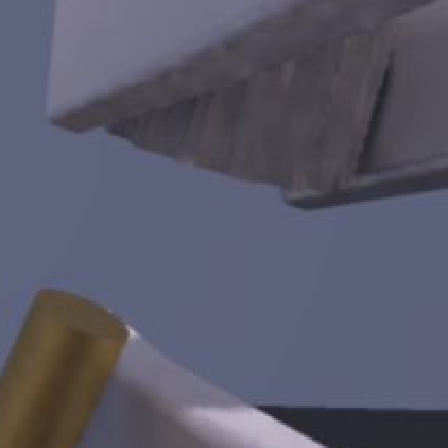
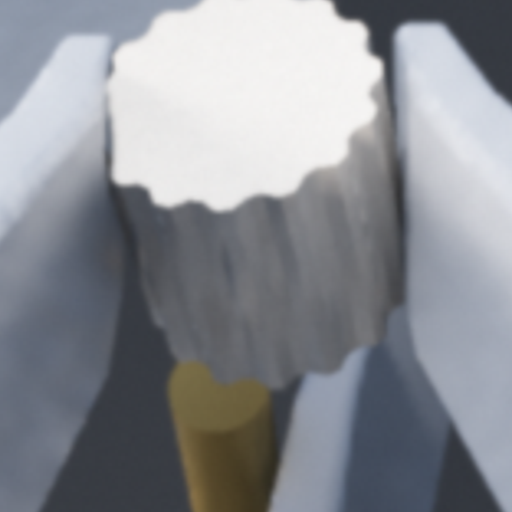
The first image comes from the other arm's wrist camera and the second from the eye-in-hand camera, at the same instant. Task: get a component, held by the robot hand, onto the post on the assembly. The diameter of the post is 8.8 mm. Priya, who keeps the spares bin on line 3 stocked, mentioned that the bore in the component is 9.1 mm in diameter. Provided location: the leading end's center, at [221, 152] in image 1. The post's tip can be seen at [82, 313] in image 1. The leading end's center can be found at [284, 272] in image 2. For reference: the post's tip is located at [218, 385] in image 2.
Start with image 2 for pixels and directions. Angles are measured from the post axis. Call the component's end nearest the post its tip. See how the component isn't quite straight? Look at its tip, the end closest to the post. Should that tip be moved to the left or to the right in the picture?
Left

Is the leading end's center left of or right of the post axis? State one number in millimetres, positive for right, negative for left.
6.8

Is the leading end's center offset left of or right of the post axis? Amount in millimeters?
right, 6.8 mm

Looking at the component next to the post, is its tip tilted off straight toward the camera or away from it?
Its tip is tilted off toward the camera.

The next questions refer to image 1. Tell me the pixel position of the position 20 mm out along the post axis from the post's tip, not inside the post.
[176, 107]

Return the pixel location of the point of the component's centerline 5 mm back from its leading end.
[237, 96]

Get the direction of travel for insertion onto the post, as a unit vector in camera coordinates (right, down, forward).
[-0.37, 0.89, 0.25]

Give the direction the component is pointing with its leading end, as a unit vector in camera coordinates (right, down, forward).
[-0.23, 0.95, 0.20]

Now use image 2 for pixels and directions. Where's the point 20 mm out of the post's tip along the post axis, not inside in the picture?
[197, 264]

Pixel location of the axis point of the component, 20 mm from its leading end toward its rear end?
[239, 108]

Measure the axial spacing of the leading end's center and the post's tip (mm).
17.2 mm

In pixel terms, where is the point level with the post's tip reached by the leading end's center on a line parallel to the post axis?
[295, 375]

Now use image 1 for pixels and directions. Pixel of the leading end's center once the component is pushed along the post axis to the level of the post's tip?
[141, 323]
